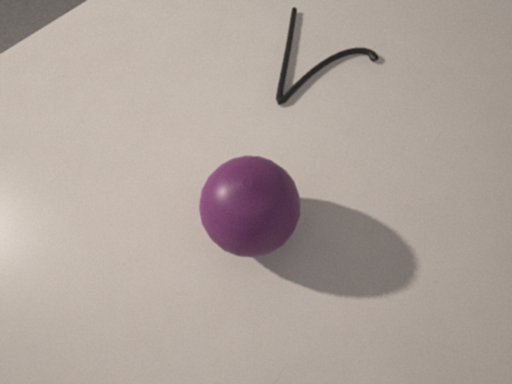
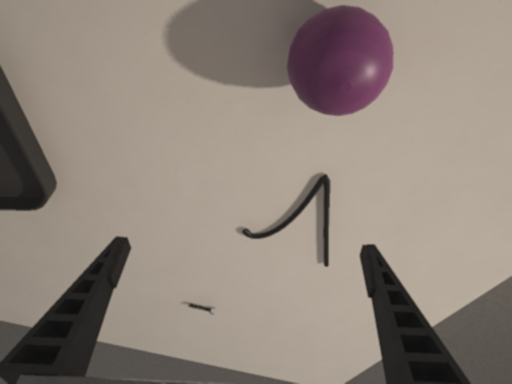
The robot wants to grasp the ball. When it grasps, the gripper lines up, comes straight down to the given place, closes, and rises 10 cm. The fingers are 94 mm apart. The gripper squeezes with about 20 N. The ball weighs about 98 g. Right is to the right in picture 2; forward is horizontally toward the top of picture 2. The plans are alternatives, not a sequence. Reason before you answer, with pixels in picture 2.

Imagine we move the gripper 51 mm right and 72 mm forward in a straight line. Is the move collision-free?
Path of the gripper's tip: (243, 245) to (426, 82)
Height above the table: 176 mm to 176 mm
Nothing is in the way.
Answer: Yes

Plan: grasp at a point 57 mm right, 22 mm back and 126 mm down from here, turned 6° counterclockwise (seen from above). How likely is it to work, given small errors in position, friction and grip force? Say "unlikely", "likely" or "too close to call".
Open fingertips: (271, 131) and (408, 122)
Their height above the table: 49 mm
Way in: clear.
Between the pads: nothing. They close 6 mm to the side of it.
Answer: unlikely
